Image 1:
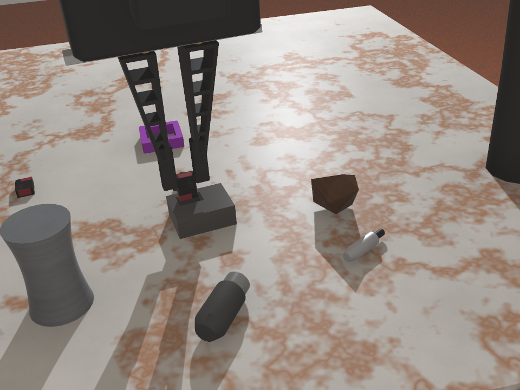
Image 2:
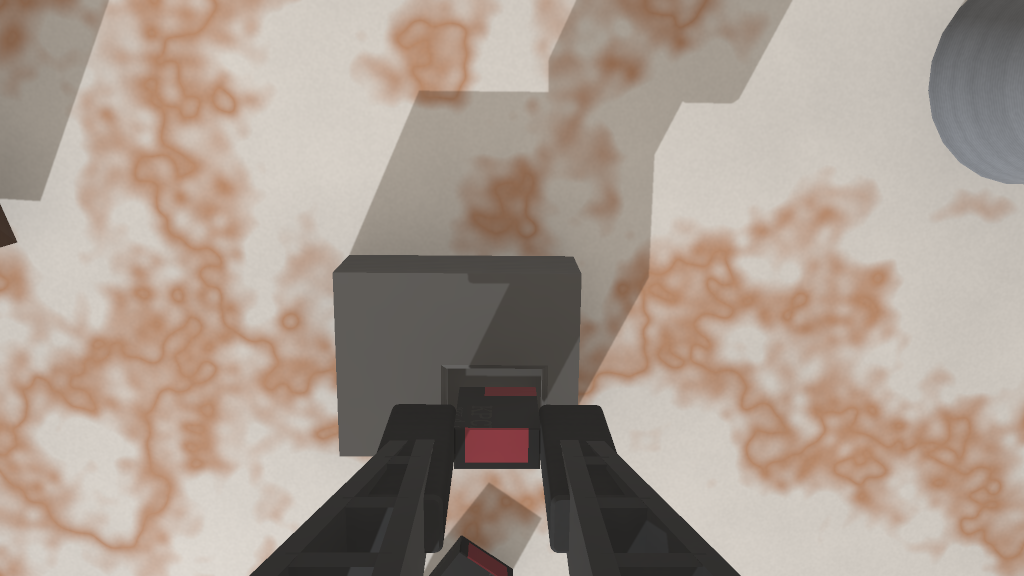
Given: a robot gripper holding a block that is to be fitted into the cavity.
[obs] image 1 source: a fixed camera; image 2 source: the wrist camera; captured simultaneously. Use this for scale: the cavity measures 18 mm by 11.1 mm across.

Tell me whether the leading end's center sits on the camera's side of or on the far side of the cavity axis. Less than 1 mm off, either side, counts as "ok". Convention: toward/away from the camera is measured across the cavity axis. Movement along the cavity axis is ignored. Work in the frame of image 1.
ok
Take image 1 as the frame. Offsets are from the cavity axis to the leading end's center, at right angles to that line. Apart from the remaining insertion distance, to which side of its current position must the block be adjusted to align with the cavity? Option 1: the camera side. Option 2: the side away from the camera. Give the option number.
1
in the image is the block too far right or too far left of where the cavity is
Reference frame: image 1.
too far left
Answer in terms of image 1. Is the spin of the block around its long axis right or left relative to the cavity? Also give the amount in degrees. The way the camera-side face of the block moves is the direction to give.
0 degrees
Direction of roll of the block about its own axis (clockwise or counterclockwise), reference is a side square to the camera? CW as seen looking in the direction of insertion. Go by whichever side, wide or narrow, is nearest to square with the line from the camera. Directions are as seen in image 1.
counterclockwise
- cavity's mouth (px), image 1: (189, 198)
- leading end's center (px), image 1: (188, 197)
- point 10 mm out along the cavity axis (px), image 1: (187, 187)
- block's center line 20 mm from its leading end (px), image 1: (184, 175)
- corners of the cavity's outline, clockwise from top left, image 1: (176, 198), (198, 192), (202, 199), (179, 205)
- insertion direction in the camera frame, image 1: [0.06, 0.84, 0.54]
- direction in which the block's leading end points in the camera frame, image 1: [0.06, 0.84, 0.54]
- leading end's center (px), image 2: (497, 404)
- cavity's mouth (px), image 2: (494, 398)
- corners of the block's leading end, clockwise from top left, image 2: (459, 386), (535, 386), (534, 423), (459, 422)
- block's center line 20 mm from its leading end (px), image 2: (497, 448)
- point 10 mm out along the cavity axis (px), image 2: (494, 418)
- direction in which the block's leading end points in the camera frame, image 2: [-0.01, -0.22, 0.98]
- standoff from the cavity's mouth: 1.1 mm
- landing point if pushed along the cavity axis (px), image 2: (497, 402)
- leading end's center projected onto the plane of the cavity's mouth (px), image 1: (188, 198)
